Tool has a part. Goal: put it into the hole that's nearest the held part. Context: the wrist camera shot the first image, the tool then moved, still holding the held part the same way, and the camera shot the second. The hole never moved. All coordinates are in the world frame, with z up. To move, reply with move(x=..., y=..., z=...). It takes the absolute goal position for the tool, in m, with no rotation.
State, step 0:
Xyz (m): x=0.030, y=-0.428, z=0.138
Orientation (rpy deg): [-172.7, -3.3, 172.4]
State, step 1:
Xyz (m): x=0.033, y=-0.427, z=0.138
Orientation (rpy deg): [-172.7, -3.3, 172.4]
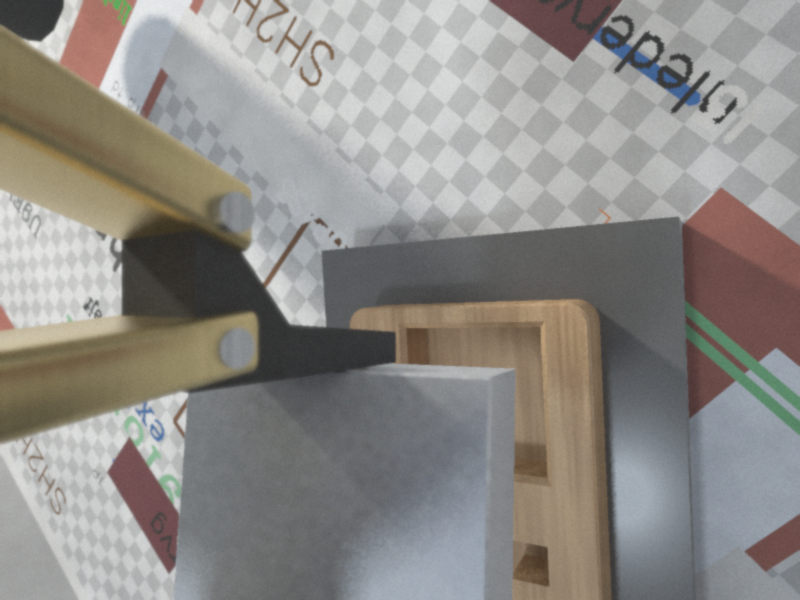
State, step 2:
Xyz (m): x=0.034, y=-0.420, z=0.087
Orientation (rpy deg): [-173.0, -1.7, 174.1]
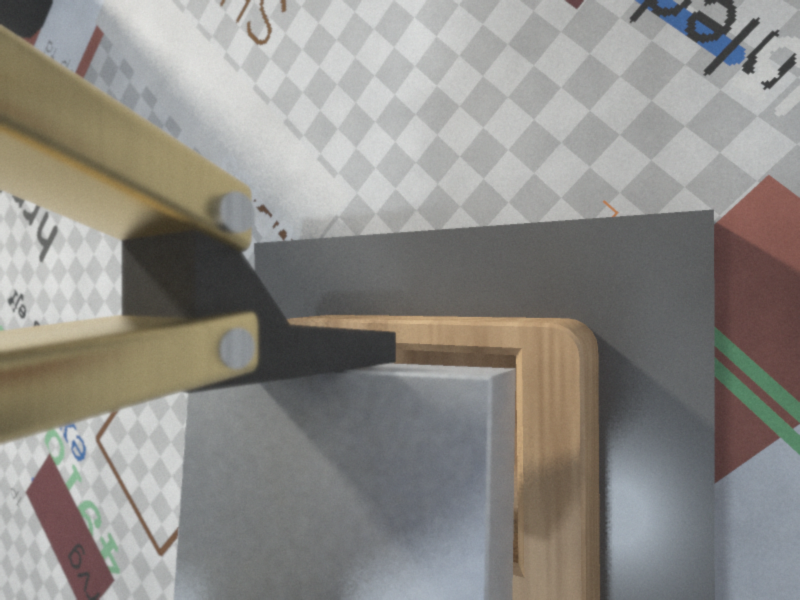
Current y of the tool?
-0.420 m
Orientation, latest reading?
[-173.0, -1.7, 174.1]
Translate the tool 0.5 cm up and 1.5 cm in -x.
move(x=0.019, y=-0.420, z=0.092)
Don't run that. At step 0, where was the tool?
x=0.030, y=-0.428, z=0.138
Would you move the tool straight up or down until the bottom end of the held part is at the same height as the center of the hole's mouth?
move(x=0.034, y=-0.420, z=0.067)
